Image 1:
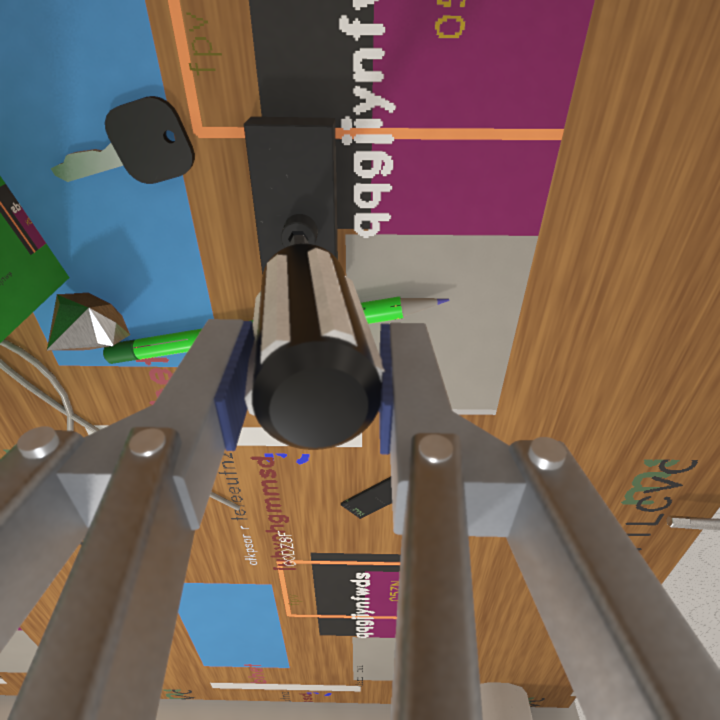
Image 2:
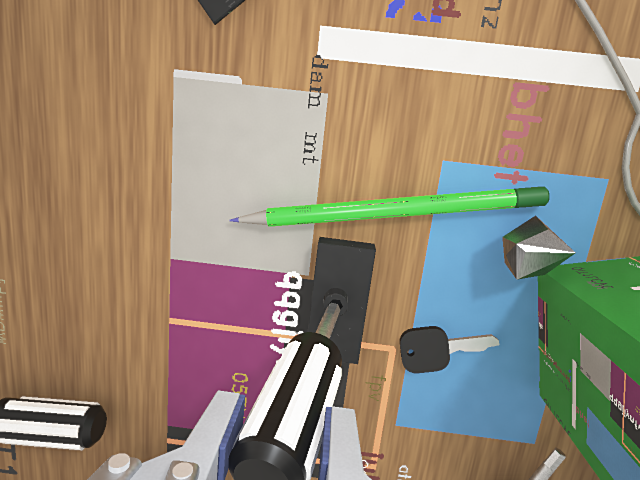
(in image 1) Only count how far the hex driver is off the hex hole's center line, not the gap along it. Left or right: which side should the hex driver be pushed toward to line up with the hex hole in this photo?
left
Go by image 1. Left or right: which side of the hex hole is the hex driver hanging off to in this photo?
right
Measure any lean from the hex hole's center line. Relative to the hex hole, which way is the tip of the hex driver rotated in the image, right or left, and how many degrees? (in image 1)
Left, 6 degrees
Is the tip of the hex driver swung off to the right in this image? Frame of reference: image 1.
No.
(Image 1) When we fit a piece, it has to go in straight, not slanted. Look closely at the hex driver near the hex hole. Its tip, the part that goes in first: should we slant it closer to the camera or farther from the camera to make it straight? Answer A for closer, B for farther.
A
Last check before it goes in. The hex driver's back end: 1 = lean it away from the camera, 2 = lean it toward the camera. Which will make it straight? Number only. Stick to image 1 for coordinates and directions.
1
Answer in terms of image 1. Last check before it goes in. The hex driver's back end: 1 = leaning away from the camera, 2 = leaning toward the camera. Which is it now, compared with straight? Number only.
2
